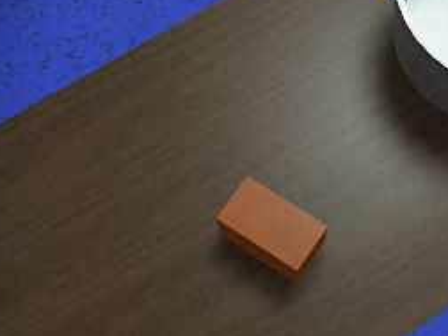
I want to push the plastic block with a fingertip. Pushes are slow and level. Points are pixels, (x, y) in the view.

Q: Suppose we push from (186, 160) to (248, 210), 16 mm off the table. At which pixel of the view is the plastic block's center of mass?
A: (272, 230)

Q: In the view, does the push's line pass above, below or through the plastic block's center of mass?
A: Through it

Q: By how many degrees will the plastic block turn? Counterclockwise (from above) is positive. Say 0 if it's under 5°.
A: 0
